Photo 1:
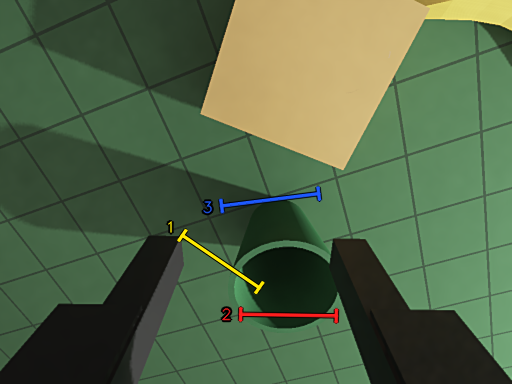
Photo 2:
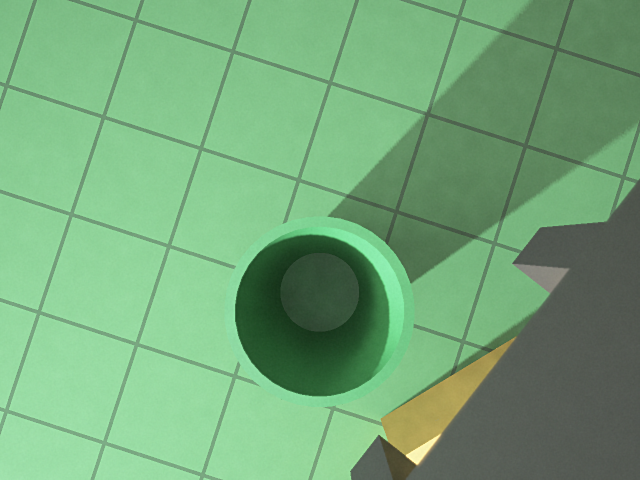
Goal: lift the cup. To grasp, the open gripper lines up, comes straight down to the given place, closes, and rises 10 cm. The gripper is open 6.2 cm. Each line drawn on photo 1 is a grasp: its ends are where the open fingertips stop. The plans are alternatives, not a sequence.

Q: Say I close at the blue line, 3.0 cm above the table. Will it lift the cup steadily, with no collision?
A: No.

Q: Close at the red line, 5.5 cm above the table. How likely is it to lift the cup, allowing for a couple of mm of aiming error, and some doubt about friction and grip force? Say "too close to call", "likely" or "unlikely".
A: unlikely
